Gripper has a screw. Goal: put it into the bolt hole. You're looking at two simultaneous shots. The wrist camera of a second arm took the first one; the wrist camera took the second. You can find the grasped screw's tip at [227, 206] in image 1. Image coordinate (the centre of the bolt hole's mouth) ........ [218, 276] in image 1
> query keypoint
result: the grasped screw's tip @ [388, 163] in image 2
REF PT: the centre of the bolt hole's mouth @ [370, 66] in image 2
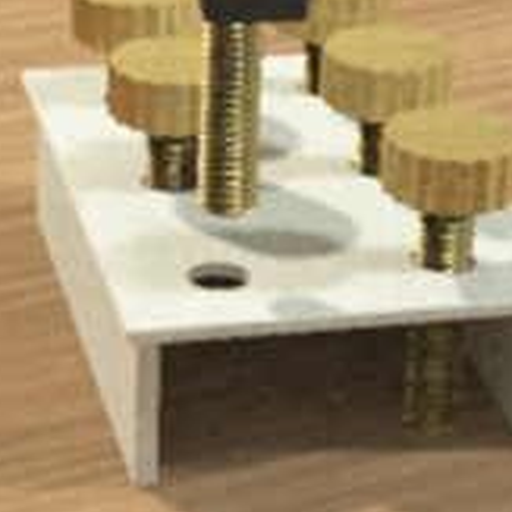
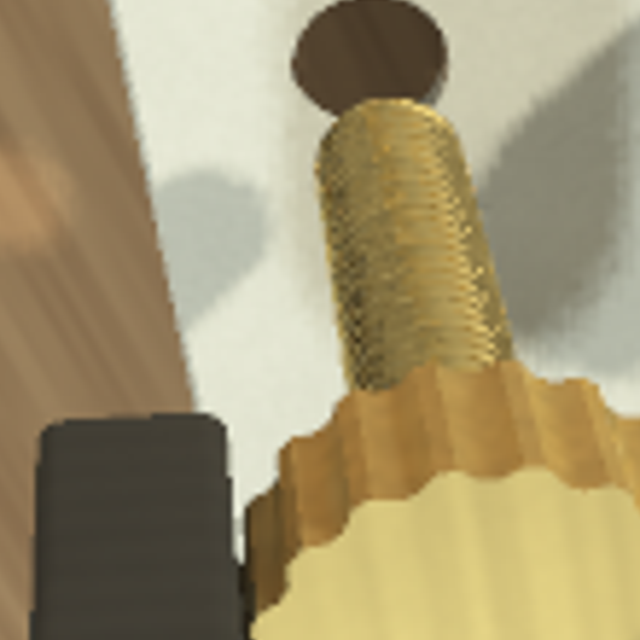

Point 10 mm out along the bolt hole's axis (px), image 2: [386, 146]
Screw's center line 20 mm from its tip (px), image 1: [232, 64]
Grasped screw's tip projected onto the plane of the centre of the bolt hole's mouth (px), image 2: [371, 80]
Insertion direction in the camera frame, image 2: [-0.03, -0.38, 0.92]
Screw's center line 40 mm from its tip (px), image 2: [480, 618]
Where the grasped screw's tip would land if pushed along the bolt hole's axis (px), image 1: [225, 275]
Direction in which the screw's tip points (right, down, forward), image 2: [-0.03, -0.38, 0.92]
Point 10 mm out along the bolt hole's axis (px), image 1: [221, 208]
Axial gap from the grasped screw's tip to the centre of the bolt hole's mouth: 10.2 mm
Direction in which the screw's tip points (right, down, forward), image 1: [-0.03, 0.89, 0.46]
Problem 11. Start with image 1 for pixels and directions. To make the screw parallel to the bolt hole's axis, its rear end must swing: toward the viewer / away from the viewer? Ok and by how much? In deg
0 deg
